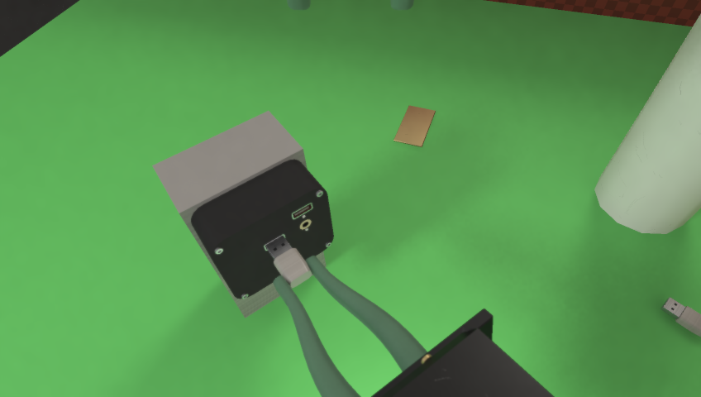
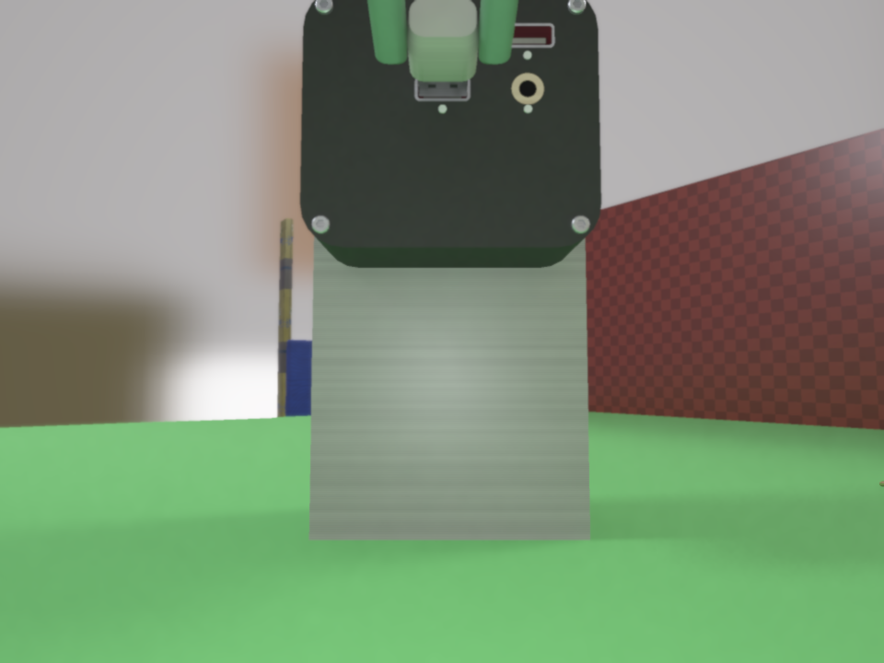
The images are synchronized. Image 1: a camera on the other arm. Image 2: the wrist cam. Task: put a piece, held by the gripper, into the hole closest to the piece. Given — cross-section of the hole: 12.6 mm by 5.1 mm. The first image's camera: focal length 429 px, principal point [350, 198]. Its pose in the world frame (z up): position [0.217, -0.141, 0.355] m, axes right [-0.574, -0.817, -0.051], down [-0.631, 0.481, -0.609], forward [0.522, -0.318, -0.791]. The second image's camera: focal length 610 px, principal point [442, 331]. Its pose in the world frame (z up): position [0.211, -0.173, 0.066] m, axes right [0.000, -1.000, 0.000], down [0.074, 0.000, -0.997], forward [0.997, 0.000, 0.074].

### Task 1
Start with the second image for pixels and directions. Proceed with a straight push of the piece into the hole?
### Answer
Yes. It's lined up and straight, so guide it straight in.
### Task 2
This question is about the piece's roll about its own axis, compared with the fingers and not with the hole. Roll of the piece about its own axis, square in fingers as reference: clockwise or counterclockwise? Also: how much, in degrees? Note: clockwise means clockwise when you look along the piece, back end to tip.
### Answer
0°
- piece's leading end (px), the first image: [275, 242]
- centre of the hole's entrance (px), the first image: [274, 242]
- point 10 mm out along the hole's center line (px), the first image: [283, 254]
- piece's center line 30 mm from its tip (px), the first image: [300, 278]
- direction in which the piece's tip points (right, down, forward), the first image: [-0.57, -0.63, 0.52]
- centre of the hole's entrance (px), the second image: [442, 88]
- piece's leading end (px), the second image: [442, 88]
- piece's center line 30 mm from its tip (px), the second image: [442, 18]
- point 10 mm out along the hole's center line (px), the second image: [442, 68]
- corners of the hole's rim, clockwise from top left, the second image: [417, 79], [467, 79], [467, 98], [417, 98]
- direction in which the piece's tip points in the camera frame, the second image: [0.00, 0.07, 1.00]
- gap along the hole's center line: 0.1 mm
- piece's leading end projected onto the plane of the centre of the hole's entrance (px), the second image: [442, 88]
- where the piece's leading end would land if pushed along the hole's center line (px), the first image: [275, 242]
